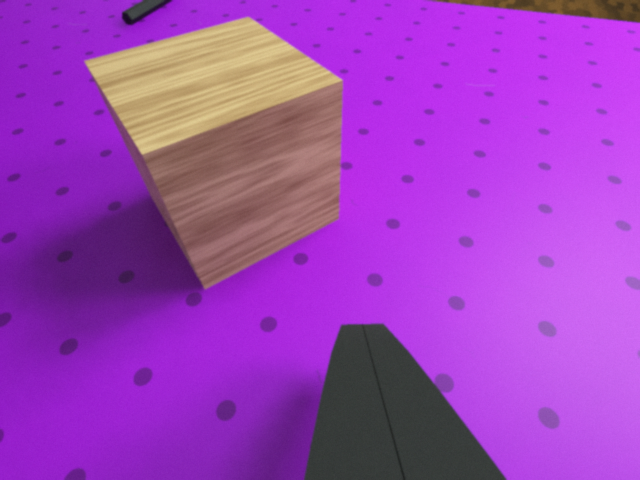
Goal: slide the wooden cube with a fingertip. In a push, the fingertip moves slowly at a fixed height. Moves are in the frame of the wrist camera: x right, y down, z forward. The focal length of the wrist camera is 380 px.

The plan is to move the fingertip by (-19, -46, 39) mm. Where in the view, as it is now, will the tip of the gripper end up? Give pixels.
(298, 184)

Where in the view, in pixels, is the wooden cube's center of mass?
(227, 149)

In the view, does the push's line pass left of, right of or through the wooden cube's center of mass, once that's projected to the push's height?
Right of it

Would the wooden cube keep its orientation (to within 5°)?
No.
